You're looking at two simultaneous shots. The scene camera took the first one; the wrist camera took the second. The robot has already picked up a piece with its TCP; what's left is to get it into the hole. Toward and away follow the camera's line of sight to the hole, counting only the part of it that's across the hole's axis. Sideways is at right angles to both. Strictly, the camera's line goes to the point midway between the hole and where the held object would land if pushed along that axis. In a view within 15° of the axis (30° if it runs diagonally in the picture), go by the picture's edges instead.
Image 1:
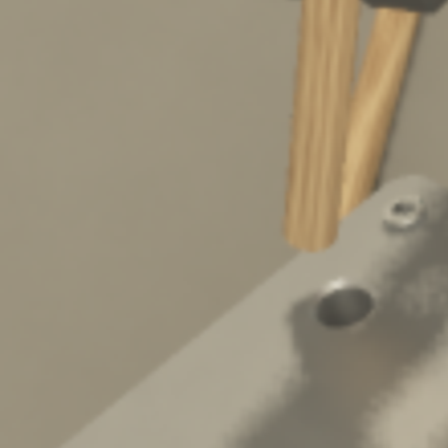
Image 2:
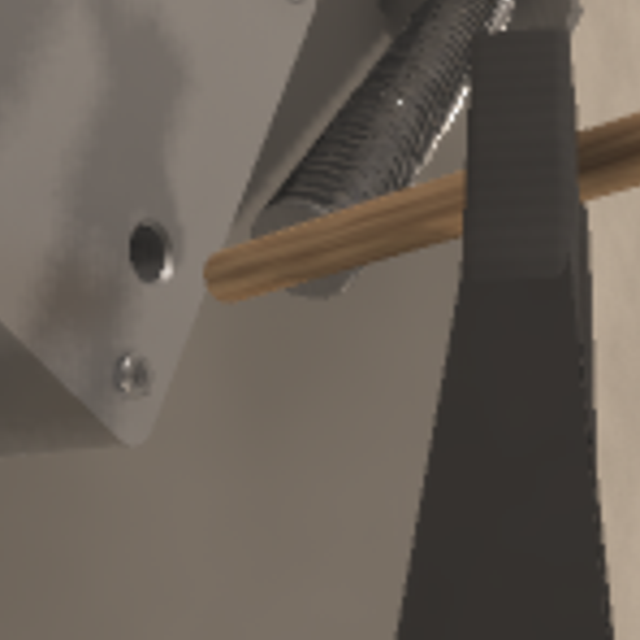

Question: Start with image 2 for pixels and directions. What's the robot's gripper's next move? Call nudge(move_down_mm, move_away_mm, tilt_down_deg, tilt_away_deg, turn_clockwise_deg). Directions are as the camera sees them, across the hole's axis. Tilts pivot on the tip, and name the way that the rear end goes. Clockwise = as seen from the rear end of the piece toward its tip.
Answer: nudge(-3.4, -1.4, 6, 18, 0)
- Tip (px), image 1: [310, 231]
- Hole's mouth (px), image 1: [342, 302]
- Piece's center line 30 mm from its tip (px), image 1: [328, 29]
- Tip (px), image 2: [226, 276]
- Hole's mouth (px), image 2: [152, 253]
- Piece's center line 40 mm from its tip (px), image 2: [531, 182]
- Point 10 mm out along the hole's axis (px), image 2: [237, 239]
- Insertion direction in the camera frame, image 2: [-0.93, 0.15, 0.35]
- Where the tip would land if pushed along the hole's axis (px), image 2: [165, 285]
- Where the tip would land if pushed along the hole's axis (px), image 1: [329, 281]
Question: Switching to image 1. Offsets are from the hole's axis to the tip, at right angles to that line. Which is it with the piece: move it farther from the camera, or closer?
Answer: Move it closer to the camera, 3.6 mm.
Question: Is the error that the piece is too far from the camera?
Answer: Yes
